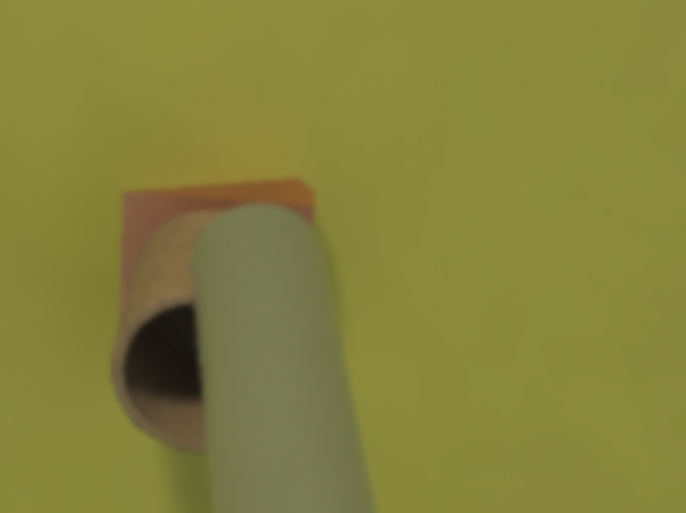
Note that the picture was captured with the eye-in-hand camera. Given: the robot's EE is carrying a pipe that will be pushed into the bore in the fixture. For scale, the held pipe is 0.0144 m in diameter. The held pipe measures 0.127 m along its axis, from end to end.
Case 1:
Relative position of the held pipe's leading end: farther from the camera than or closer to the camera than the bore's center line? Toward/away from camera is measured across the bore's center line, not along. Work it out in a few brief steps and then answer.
Leading end at [257, 263], bore at [200, 373]
Gap along the axis ≈ 1.2 mm
Pushed straight in, it lands at [258, 259]
Its miss has a component of 121.5 px closer to the camera
Scale that way ≈ 8.34 px/mm
Offset = 121.5 / 8.34 = 14.6 mm
=> Closer
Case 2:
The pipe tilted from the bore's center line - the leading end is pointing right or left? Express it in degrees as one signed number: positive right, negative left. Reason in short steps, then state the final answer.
Leading end at [257, 263]
30 mm back along its center line: [278, 406]
If it were straight, that would be at [243, 380]
The difference has a component of 39.4 px right
At about 10.39 px/mm, that's 39.4 / 10.39 = 3.8 mm
Its rear end leans asin(3.8 / 30) = 7° that way, so its leading end points left
=> -7
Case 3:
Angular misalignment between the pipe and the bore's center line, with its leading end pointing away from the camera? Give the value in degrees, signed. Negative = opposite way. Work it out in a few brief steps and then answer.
If it were straight, the pipe would be seen about 22° from end-on
It's seen about 27° from end-on
Its rear end leans 27 - 22 = 5° farther from the camera, so its leading end points closer to the camera
=> -5
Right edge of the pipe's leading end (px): [323, 270]
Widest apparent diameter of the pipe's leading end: 133 px
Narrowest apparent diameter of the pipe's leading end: 118 px
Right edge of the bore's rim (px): [276, 385]
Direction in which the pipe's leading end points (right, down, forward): [-0.09, -0.54, 0.84]
